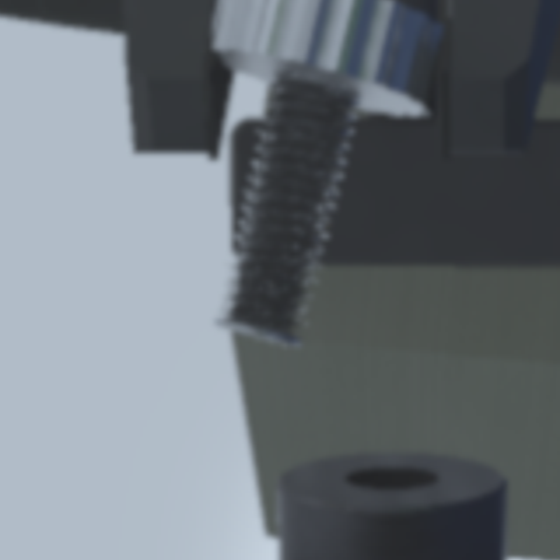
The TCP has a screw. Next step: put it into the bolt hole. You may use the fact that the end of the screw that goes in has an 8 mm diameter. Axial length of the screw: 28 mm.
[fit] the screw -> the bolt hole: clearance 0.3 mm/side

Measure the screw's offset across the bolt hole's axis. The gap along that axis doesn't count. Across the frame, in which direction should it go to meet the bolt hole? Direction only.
right
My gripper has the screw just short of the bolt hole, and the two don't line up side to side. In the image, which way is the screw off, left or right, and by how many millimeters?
Left, 11.5 mm
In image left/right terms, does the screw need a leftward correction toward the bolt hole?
No
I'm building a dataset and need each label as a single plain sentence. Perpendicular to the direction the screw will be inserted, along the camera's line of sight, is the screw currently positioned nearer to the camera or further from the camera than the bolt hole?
It is positioned nearer to the camera.
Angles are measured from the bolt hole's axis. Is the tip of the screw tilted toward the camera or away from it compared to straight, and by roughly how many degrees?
Toward the camera, 12°
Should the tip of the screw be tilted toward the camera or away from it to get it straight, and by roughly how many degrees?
Away from the camera, 12°
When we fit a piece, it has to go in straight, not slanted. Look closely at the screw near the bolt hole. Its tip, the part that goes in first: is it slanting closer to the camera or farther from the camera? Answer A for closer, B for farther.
A
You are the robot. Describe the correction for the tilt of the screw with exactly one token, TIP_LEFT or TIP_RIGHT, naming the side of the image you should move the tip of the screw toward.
TIP_RIGHT
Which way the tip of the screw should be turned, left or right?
It should be turned to the right.
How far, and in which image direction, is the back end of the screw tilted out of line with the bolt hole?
15° to the right
